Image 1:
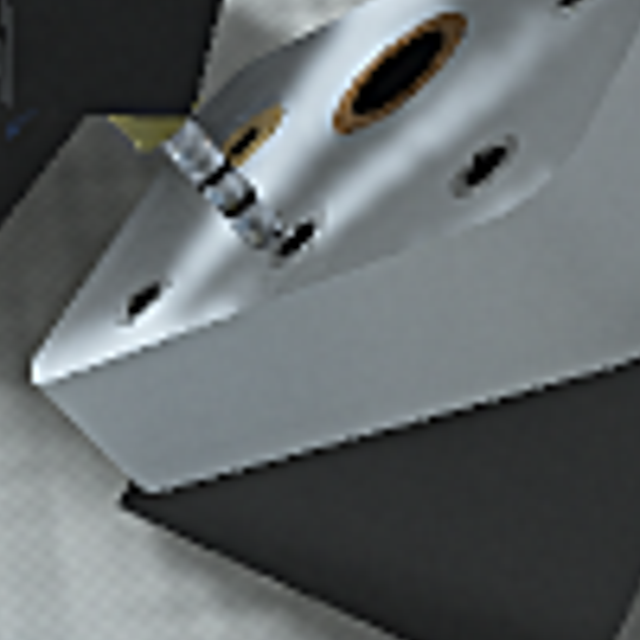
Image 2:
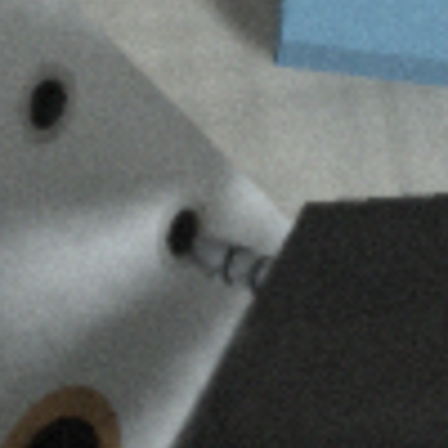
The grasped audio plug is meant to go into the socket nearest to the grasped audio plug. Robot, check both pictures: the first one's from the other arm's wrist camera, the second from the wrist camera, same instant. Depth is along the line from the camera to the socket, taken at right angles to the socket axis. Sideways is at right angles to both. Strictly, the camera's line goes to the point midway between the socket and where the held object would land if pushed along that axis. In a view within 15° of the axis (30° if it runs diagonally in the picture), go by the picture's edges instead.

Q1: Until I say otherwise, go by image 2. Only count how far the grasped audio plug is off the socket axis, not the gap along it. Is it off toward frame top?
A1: No
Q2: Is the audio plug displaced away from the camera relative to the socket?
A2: Yes
